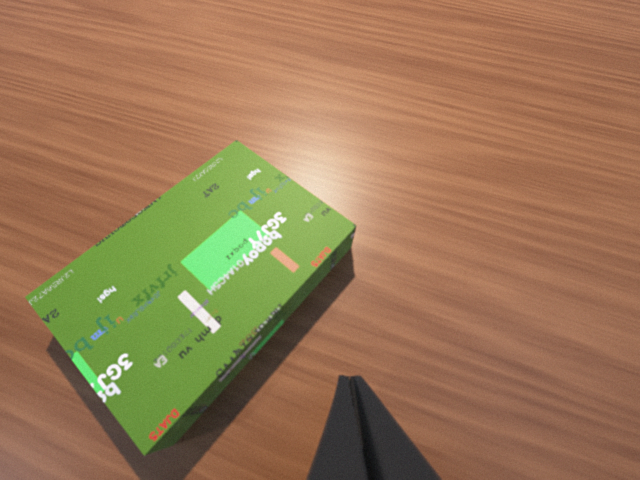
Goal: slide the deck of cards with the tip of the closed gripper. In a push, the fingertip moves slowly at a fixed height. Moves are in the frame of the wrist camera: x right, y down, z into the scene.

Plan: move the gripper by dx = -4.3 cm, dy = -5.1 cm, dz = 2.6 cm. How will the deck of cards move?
It slides, and turns counterclockwise by about 35° (seen from above).

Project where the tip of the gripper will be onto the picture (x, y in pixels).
[231, 227]

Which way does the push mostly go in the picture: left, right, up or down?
up

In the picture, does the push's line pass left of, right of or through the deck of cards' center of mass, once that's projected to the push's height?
Right of it
